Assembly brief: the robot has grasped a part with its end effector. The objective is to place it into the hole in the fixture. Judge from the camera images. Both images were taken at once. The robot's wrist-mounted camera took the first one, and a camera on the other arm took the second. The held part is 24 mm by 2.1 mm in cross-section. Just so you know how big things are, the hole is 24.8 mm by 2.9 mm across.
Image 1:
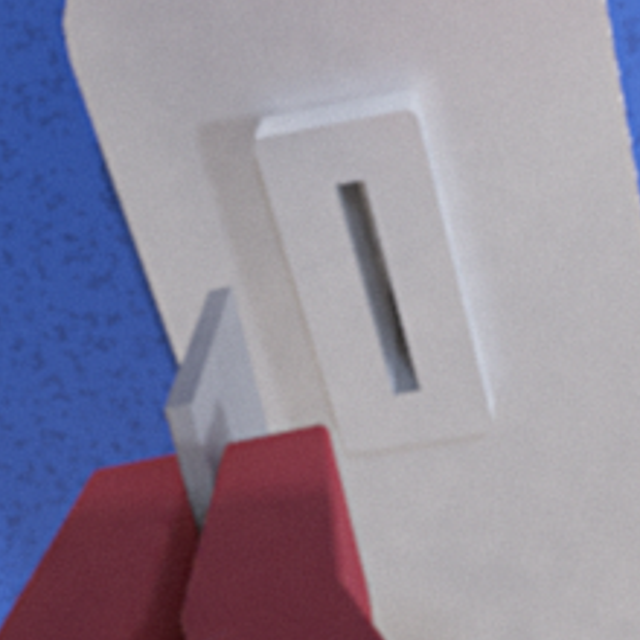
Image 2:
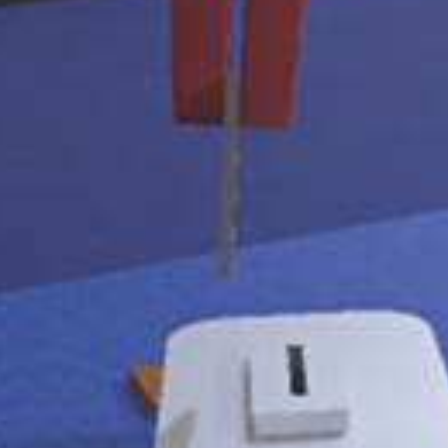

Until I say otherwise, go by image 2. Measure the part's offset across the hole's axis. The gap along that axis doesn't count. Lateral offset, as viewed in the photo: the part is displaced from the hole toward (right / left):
Left

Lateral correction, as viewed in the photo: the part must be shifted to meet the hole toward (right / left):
Right

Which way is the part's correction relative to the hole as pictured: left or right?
Right

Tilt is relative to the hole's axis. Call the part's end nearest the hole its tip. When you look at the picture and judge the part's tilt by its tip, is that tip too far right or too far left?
The tip is too far left.

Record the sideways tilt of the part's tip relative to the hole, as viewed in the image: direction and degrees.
Left, 6°

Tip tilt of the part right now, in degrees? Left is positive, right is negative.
+6°

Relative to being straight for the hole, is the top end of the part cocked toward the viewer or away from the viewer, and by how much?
Away from the viewer, 17°

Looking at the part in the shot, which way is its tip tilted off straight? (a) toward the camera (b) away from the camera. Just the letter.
a

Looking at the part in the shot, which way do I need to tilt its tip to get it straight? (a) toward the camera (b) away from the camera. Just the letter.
b
